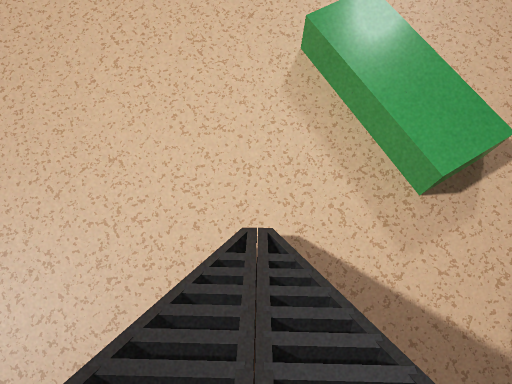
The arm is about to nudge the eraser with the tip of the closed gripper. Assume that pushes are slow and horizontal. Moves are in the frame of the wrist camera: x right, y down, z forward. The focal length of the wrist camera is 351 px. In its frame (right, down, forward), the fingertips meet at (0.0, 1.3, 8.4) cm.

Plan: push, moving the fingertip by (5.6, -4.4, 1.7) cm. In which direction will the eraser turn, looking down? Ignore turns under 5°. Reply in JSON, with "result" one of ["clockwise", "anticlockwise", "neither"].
{"result": "anticlockwise"}

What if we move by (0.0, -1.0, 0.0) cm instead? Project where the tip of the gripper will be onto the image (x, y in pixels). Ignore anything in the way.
(257, 204)
